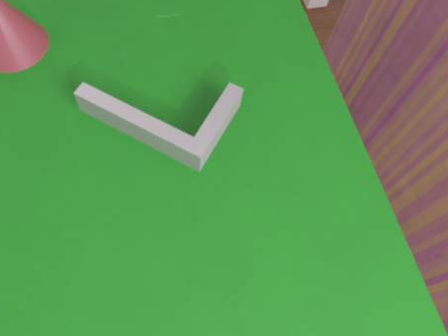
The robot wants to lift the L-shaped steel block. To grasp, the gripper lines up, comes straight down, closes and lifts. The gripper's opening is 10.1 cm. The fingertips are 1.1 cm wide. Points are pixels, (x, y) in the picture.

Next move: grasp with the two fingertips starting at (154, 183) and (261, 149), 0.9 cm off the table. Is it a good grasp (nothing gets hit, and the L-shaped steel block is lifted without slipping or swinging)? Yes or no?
No
